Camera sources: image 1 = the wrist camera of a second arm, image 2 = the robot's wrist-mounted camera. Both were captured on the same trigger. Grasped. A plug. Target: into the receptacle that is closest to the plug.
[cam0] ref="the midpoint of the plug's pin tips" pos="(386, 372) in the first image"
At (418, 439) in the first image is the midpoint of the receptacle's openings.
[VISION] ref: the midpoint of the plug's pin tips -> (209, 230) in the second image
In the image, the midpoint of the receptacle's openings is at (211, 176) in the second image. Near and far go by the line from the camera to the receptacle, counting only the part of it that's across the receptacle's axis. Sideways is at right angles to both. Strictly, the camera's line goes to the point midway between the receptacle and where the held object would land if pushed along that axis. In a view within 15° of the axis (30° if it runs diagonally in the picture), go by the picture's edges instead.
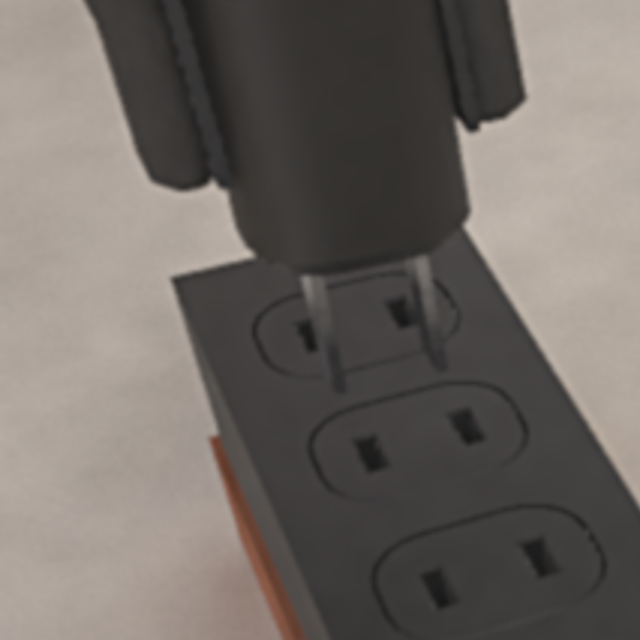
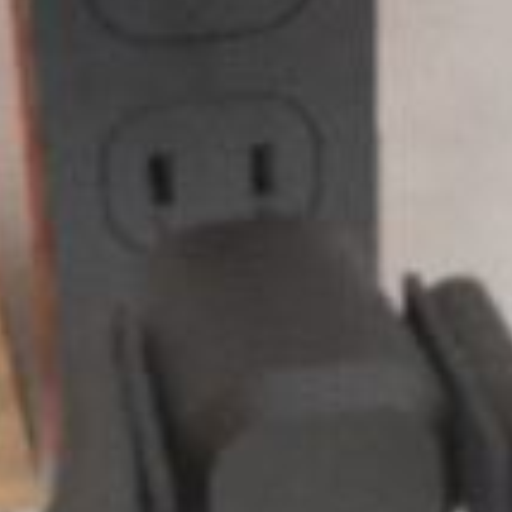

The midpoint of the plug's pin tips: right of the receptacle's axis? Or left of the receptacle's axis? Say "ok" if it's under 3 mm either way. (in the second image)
ok
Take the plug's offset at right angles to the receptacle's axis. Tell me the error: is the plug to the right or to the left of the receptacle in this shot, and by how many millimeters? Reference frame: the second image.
To the left, 2.1 millimeters
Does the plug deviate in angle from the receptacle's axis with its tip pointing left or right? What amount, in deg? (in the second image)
Left, 4°
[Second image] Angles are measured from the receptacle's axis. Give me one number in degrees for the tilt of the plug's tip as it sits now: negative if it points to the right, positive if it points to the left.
+4°
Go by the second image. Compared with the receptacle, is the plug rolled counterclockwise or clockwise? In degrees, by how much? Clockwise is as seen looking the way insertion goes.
0°
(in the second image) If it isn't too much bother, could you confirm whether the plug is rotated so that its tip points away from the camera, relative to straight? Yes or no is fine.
Yes
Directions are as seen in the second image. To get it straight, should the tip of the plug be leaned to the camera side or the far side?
Lean it 5° to the camera side.
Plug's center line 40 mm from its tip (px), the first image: (322, 67)
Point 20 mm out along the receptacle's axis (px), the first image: (388, 311)
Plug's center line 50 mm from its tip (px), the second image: (311, 463)
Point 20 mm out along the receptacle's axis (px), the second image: (238, 264)
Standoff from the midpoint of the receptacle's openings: 11.6 mm
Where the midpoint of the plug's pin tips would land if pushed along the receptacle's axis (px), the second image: (194, 180)
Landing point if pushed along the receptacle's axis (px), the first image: (403, 445)
